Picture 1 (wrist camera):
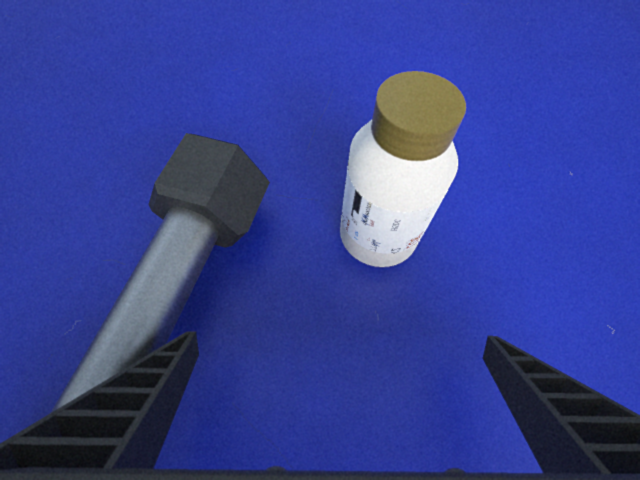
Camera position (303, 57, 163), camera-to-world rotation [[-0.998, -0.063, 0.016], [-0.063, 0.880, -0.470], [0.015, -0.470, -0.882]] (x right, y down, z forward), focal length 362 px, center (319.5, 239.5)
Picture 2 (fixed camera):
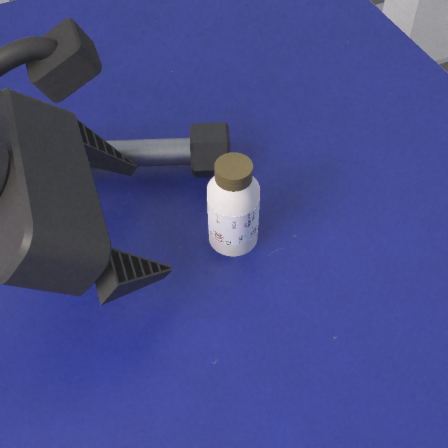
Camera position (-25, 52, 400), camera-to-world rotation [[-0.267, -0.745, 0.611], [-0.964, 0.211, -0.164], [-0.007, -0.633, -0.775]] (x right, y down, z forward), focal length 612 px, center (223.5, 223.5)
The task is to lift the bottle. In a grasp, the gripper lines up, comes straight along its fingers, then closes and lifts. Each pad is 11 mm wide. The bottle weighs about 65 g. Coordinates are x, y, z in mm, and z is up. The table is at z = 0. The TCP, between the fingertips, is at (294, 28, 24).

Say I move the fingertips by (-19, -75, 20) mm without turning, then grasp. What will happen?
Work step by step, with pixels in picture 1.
Open fingertips: (269, 155) and (522, 160)
Their height above the table: 43 mm
Way in: clear.
The fingers overlap it by 37 mm from their tips.
Width at the pads: 39 mm
Once gripped, the pads press on it head-on.
Weight: about 65 g
Center of mass: (392, 188)
The pads can hold that.
Answer: It's held firmly, and lifts cleanly.

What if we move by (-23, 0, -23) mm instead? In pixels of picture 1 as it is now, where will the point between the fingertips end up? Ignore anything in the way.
(392, 360)
